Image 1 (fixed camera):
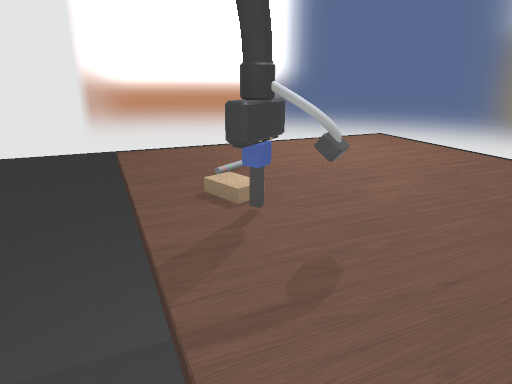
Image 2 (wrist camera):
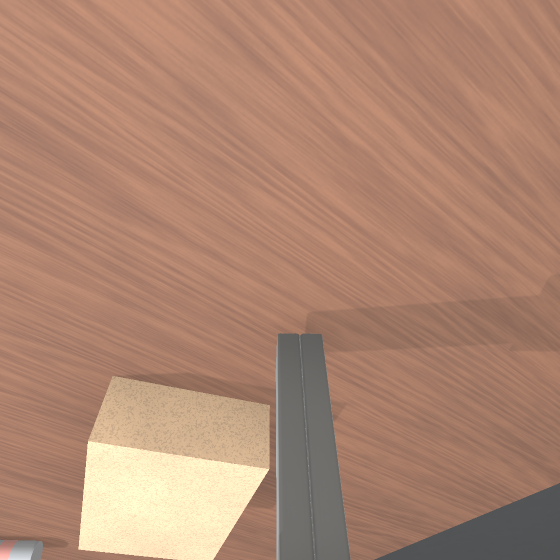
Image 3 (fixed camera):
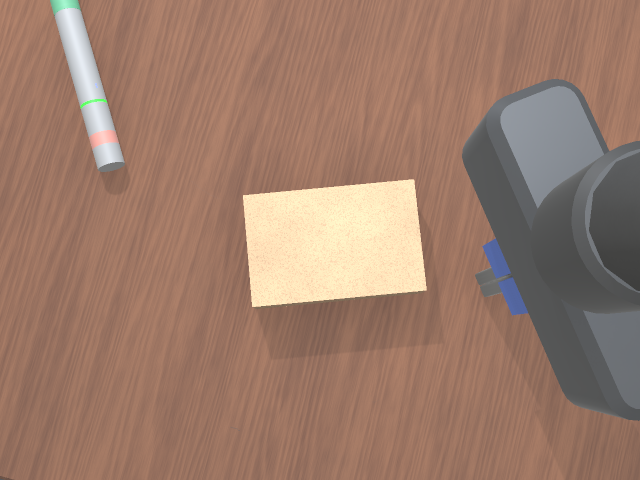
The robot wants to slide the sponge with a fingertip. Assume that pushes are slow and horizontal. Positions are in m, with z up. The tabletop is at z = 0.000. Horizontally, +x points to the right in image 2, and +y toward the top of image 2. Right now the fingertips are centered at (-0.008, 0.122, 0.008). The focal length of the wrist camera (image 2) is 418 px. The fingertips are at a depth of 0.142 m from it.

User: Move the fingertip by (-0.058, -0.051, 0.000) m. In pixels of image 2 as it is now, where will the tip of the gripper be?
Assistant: (154, 435)

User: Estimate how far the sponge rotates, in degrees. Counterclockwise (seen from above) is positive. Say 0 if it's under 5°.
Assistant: 17
